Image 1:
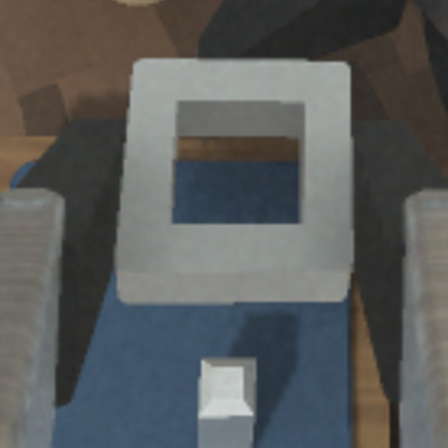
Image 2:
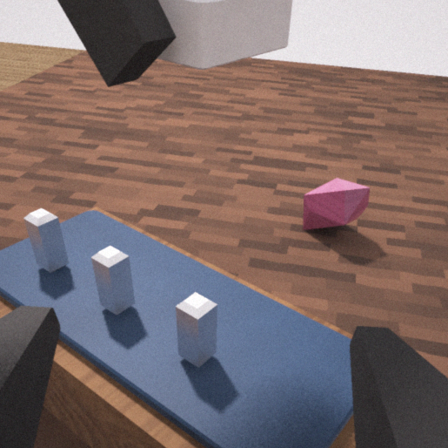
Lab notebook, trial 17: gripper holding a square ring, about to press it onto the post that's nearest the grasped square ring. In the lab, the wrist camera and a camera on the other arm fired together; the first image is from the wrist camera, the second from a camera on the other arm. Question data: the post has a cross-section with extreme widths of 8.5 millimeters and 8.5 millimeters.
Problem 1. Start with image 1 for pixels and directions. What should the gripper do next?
It's lined up and straight, so guide it straight on.
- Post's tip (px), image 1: [228, 383]
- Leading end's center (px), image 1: [237, 194]
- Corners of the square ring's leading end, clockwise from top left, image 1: [136, 95], [344, 97], [347, 303], [116, 304]
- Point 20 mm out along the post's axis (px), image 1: [230, 335]
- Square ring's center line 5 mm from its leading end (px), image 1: [238, 176]
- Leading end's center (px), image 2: [195, 45]
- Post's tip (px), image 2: [196, 300]
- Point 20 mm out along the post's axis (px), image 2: [195, 240]
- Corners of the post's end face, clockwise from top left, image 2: [184, 301], [195, 293], [208, 299], [197, 308]
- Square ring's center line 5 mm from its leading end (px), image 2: [195, 14]
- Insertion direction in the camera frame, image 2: [-0.04, 0.75, 0.66]
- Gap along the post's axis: 63.9 mm
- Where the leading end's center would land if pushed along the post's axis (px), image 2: [198, 301]
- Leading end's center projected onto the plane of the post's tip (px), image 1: [228, 377]
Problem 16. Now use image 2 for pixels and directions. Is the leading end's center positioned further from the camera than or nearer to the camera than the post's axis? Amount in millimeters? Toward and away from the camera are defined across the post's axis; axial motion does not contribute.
Nearer, 0.6 mm
